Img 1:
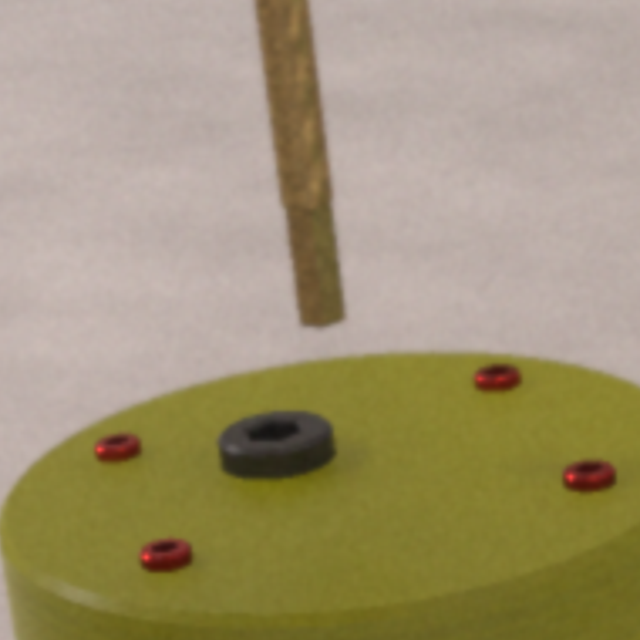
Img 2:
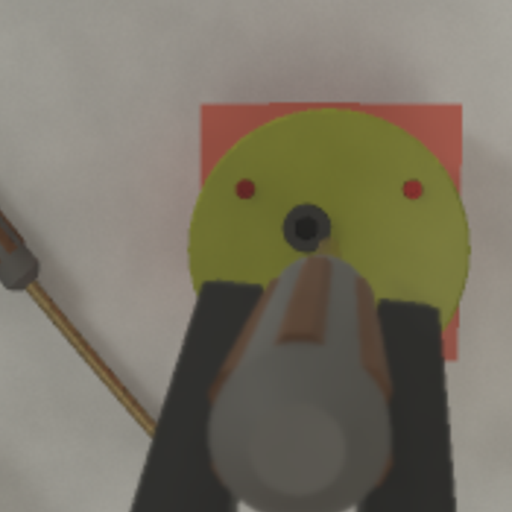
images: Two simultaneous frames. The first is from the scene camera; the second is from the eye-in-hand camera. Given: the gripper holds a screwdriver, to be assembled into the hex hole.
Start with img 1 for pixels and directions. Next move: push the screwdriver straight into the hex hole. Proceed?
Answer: No. Roll the screwdriver 6 deg counterclockwise, as seen from its back end. Shift the screwdriver 5.0 mm left and 1.7 mm away from the camera. Then push it straight in.
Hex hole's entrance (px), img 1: (274, 429)
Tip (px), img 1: (322, 321)
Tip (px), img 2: (329, 246)
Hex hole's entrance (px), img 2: (306, 228)
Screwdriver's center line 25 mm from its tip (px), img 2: (327, 261)
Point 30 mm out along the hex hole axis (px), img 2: (300, 245)
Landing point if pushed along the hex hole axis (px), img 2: (330, 241)
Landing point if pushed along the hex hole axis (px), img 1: (335, 429)
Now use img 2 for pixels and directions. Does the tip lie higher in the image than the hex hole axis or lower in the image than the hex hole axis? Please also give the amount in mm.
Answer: 2.5 mm lower
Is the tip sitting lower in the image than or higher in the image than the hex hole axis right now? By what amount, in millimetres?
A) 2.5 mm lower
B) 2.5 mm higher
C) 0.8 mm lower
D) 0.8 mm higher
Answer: A
